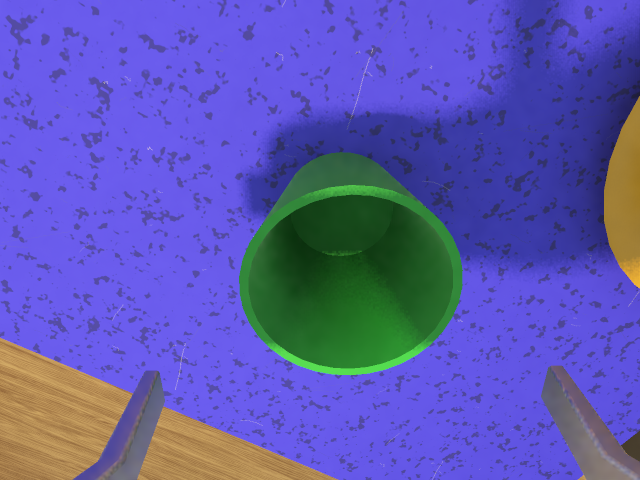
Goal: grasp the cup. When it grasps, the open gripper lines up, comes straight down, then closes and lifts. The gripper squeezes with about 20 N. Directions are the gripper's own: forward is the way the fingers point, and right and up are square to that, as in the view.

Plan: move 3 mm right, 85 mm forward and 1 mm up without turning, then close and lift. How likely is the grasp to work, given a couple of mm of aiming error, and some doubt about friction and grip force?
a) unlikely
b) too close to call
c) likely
c

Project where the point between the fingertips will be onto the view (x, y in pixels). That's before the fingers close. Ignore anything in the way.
[347, 243]

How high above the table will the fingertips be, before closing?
42 mm
